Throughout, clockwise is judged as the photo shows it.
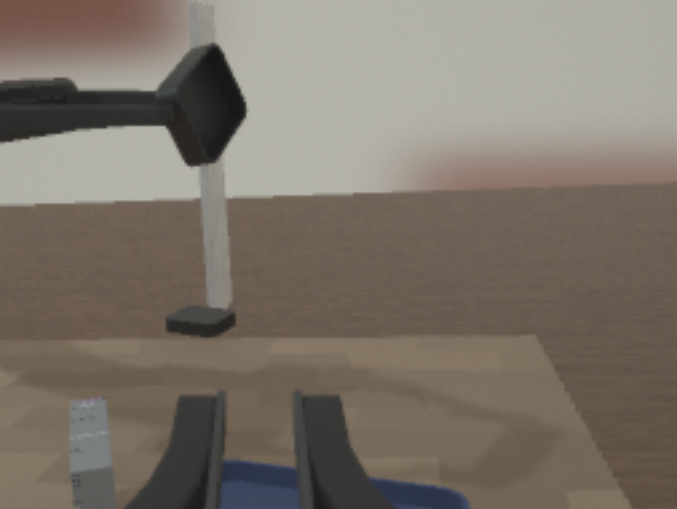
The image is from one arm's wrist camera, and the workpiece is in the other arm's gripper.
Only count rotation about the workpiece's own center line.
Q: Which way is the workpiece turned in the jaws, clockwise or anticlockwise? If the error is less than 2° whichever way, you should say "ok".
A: anticlockwise
